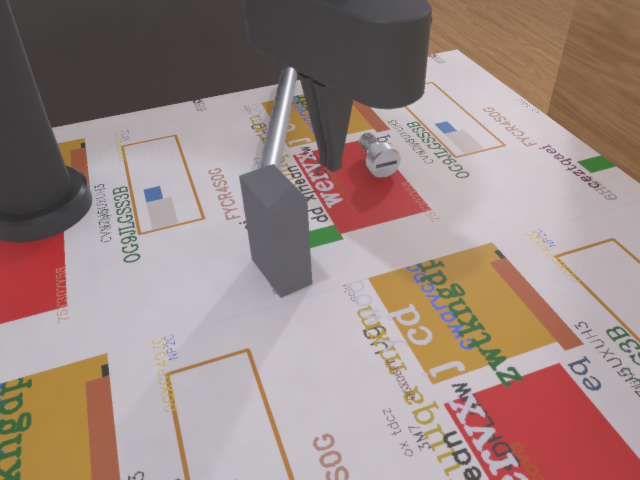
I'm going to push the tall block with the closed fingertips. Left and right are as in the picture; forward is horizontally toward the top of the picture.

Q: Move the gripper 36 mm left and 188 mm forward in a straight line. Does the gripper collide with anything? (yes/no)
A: no
